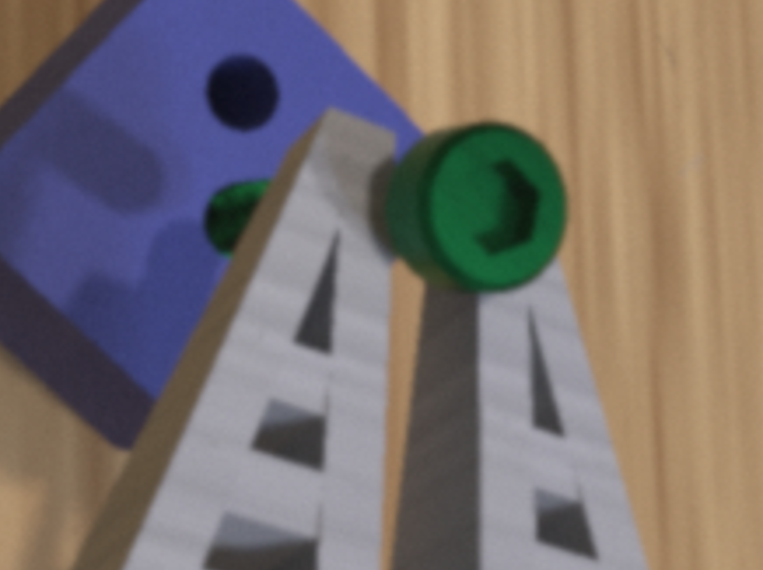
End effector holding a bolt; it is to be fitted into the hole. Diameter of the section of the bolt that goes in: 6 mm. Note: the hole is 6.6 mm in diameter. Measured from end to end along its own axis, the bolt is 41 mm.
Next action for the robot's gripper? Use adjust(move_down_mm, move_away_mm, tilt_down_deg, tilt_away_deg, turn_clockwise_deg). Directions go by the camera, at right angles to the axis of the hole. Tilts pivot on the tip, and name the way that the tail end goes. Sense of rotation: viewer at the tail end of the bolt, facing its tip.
adjust(-9.6, 7.7, -2, 2, 0)
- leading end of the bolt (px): [238, 220]
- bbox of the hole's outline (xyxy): [205, 54, 279, 131]
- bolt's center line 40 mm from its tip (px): [489, 207]
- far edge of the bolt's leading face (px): [272, 210]
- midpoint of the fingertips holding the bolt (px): [415, 170]
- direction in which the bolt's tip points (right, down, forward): [-0.42, 0.10, 0.90]
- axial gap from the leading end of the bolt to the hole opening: 11 mm
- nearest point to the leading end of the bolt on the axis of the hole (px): [292, 74]
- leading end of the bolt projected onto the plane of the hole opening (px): [191, 229]
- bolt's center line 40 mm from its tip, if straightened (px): [502, 169]
